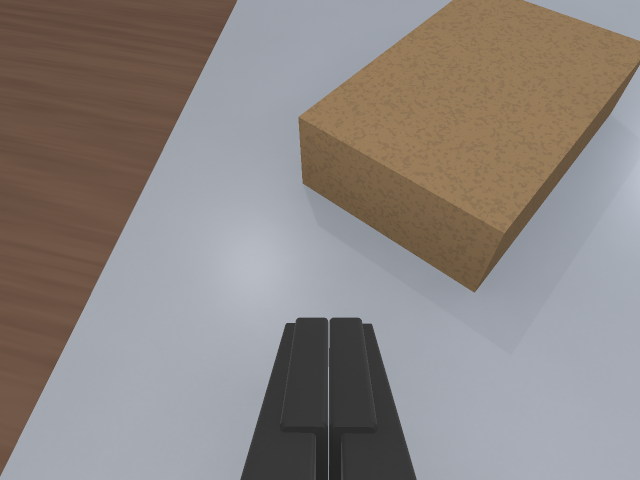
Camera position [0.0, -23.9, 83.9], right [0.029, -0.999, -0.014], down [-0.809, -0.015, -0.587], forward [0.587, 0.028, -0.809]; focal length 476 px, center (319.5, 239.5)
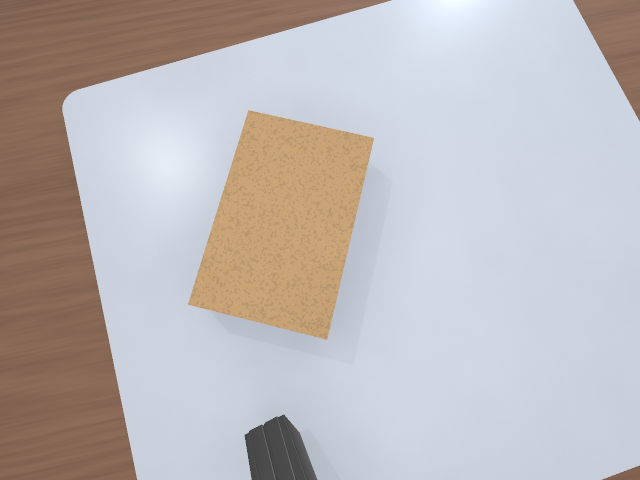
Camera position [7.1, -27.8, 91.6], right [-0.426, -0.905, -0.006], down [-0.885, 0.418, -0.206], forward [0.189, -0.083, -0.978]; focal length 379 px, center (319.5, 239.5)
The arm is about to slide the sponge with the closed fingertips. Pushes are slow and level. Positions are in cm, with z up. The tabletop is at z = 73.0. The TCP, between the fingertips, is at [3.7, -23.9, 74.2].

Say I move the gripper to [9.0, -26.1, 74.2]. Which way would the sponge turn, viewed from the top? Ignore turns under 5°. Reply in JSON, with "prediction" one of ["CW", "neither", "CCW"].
{"prediction": "neither"}

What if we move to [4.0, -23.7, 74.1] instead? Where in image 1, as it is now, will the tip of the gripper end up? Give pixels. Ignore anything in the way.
[323, 357]

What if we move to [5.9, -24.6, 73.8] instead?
[359, 286]
